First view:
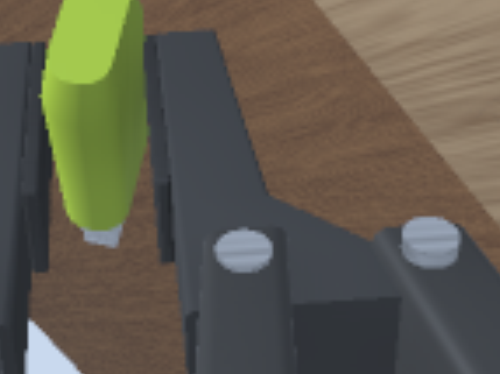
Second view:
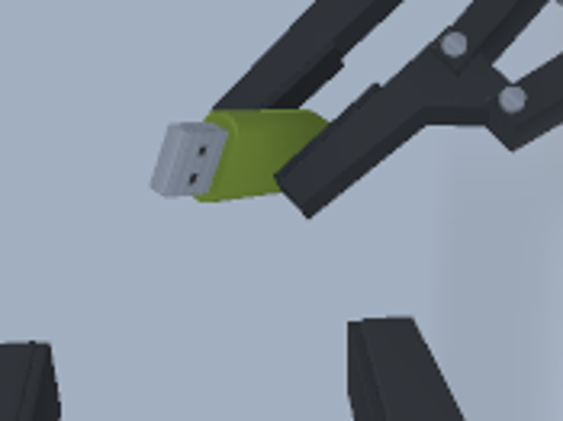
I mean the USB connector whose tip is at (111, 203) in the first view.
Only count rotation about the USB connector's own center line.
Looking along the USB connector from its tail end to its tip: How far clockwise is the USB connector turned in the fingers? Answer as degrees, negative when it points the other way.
17
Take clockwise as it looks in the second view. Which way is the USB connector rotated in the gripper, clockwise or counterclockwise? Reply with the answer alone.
Counterclockwise
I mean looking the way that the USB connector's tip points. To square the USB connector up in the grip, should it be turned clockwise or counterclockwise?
Counterclockwise
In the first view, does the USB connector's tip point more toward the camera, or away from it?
Away
